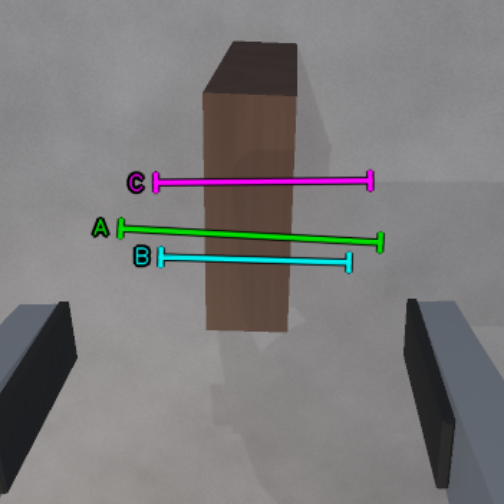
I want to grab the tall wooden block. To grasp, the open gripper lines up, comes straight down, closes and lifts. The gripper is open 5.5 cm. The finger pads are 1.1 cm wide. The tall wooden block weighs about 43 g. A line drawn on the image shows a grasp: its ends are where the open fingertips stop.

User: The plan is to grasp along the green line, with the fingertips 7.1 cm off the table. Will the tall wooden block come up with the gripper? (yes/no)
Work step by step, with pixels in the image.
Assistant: Open fingertips: (120, 228) and (380, 242)
Way in: clear.
Between the pads: nothing. They close 0.7 cm short of it.
Answer: no
